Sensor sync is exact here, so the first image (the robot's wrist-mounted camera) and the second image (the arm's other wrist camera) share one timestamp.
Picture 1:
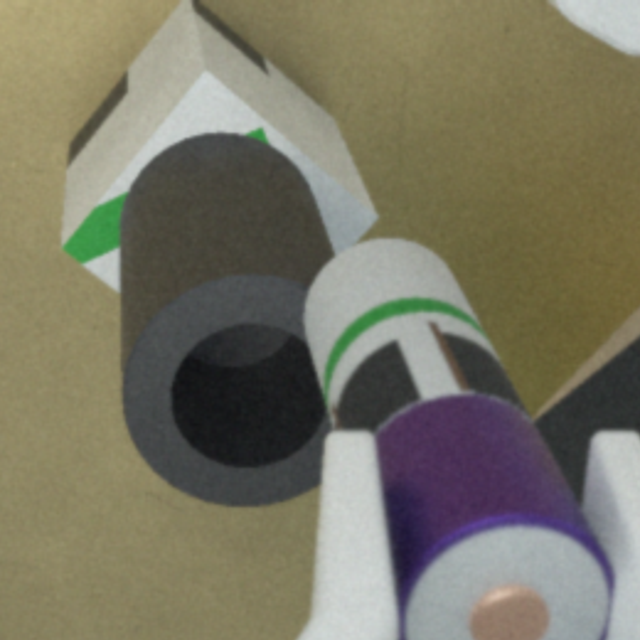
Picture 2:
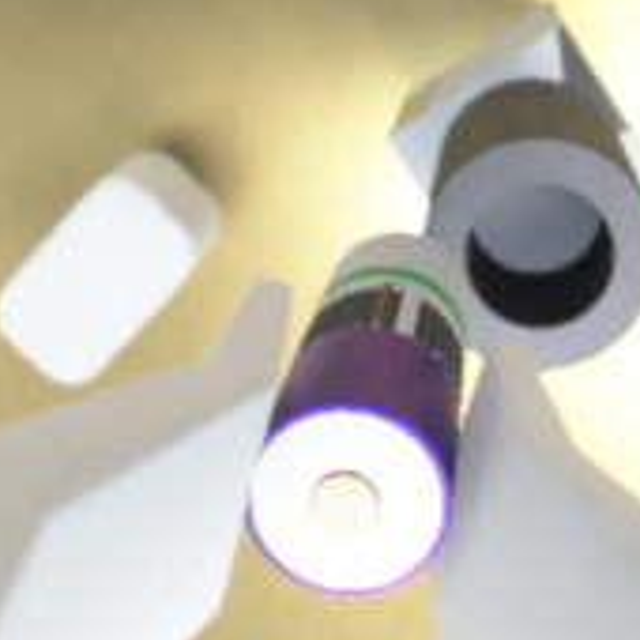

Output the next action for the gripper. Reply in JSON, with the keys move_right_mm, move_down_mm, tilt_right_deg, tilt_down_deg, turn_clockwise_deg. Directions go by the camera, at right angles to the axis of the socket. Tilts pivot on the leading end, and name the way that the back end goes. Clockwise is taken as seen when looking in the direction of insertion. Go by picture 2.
{"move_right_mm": 17.5, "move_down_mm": -5.9, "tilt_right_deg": 0, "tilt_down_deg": 0, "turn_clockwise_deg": 0}
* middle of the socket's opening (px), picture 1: (249, 397)
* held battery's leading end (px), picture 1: (382, 313)
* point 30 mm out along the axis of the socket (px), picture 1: (272, 523)
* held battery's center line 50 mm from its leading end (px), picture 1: (469, 524)
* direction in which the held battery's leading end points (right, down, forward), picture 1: [-0.08, -0.53, 0.85]
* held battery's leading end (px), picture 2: (398, 300)
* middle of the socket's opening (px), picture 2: (540, 256)
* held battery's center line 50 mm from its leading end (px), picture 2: (361, 441)
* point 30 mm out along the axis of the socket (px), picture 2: (546, 323)
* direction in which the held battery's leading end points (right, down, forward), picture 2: [0.10, -0.22, 0.97]
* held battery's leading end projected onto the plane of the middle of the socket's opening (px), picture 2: (399, 299)
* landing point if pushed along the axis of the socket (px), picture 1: (381, 312)
